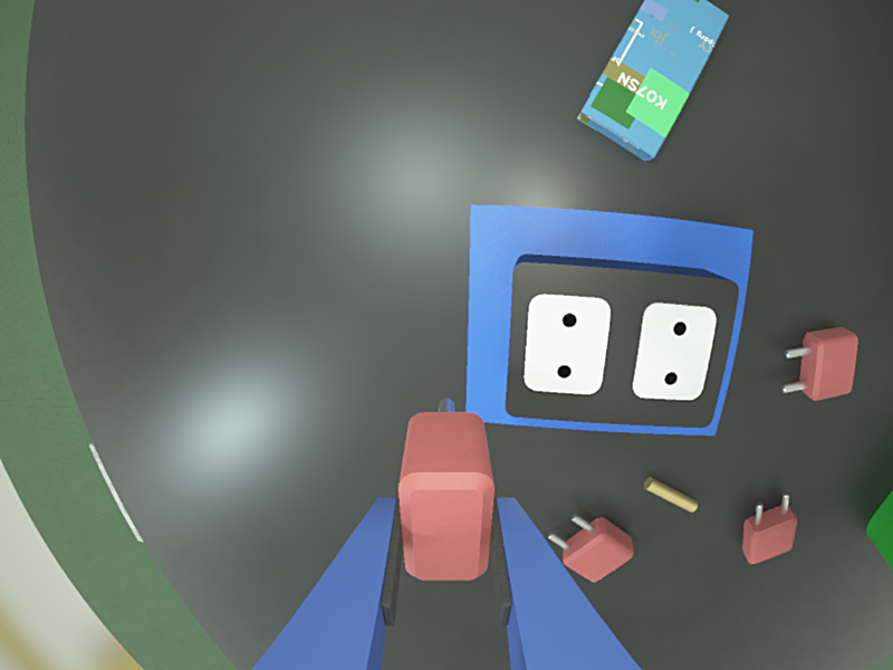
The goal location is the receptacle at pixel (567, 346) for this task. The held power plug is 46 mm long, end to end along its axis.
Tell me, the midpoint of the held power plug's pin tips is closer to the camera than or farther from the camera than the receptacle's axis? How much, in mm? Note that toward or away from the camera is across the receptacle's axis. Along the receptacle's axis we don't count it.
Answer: farther, 23 mm
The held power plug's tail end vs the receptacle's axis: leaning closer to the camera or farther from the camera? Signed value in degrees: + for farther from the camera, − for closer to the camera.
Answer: 0
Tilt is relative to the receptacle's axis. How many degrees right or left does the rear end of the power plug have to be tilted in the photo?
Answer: 12° left.
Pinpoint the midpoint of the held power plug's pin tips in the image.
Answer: [446, 431]
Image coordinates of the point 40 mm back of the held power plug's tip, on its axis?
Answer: [446, 520]
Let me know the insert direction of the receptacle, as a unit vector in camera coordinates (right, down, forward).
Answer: [0.21, -0.29, 0.94]
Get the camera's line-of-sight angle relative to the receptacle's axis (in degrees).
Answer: 19°
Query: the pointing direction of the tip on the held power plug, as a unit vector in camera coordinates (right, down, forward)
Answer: [0.00, -0.31, 0.95]
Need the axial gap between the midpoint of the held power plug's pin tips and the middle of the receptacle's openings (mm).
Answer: 32 mm
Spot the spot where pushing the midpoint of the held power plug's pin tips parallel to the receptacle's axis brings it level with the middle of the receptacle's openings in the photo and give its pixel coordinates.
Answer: [463, 389]
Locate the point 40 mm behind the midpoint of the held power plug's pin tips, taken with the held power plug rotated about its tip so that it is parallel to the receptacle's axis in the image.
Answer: [410, 514]
